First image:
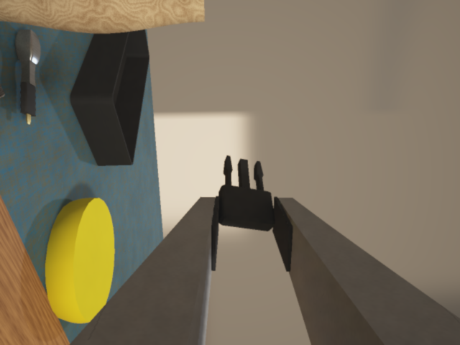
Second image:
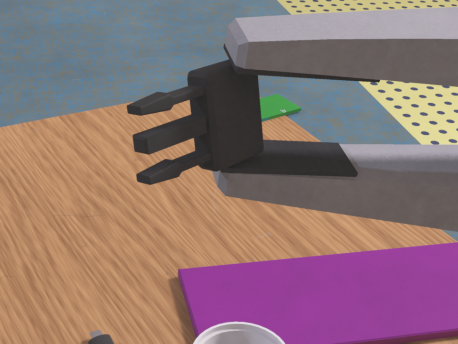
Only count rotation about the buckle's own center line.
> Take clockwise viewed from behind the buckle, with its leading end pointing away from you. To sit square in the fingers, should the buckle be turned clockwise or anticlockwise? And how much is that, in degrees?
16° anticlockwise

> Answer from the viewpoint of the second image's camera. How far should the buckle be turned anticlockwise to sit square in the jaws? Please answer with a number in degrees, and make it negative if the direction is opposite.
-16

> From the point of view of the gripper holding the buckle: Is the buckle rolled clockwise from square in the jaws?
Yes
